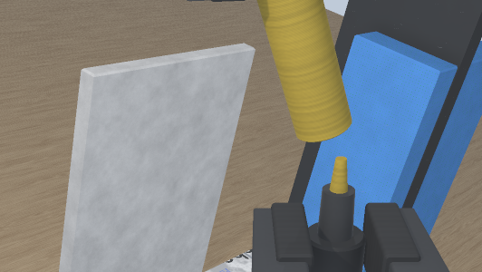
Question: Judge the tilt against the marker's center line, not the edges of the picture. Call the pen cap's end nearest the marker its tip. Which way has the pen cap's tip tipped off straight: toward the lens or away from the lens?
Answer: Away from the lens, by 6°.
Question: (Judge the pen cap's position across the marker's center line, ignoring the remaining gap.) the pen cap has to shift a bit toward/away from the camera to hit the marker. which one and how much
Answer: toward, 6.1 mm
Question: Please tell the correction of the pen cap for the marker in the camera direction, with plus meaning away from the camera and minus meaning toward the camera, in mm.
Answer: -6.1 mm
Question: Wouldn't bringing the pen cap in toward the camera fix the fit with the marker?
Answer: Yes
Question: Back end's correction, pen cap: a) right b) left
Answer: a
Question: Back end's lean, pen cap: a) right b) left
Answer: b
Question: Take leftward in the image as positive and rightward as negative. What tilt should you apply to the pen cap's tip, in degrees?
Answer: 17°
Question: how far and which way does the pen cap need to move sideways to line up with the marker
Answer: 3.9 mm right
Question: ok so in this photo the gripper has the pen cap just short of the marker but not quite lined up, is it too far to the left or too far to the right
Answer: too far to the left
